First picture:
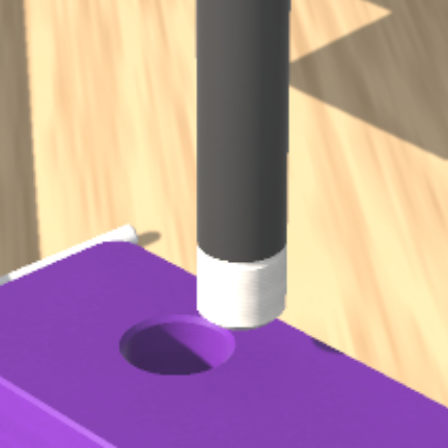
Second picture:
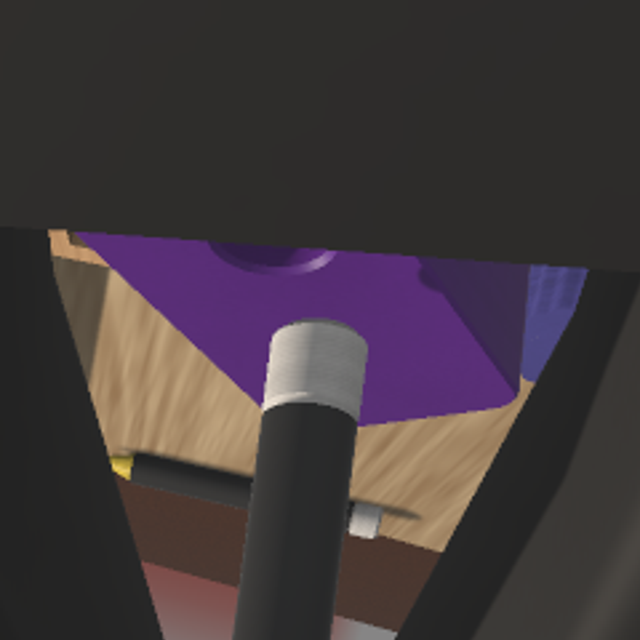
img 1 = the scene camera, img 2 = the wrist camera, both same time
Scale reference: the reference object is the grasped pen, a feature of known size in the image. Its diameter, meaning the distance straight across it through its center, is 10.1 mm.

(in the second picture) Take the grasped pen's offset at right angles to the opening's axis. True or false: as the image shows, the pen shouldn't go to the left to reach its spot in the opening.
False

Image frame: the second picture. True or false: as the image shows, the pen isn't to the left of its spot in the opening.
True

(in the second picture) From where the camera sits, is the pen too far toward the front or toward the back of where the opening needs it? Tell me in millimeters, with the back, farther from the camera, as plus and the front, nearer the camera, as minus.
+5.7 mm
